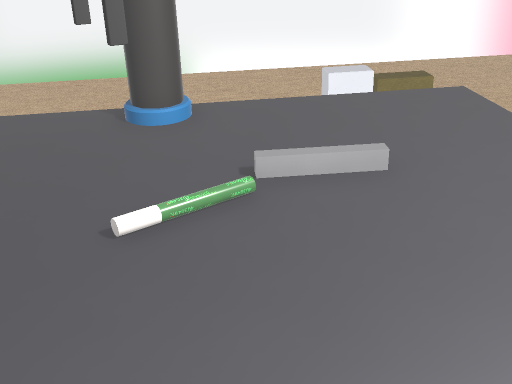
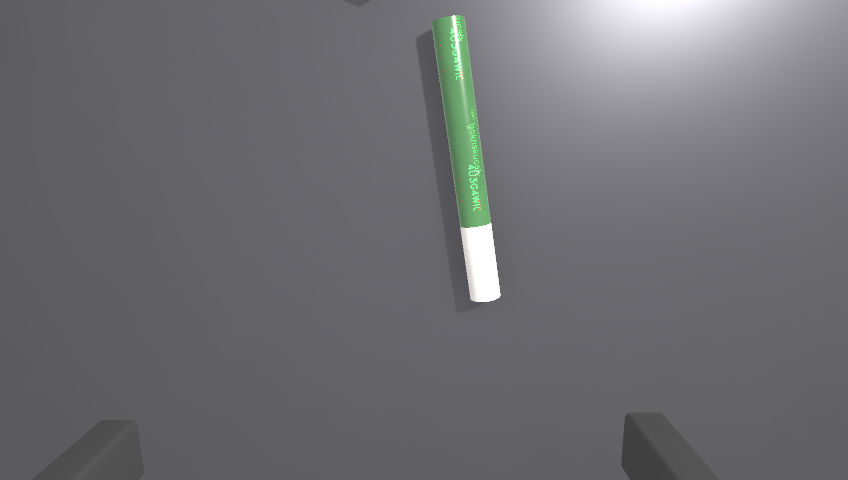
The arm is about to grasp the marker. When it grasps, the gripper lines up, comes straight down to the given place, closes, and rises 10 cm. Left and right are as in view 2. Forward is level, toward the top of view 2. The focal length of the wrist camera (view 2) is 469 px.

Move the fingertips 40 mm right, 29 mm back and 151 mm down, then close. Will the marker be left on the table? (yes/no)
yes

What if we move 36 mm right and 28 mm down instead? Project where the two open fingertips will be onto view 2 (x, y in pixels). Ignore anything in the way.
(333, 382) and (710, 376)

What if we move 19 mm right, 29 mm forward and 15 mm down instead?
(248, 294) and (688, 288)
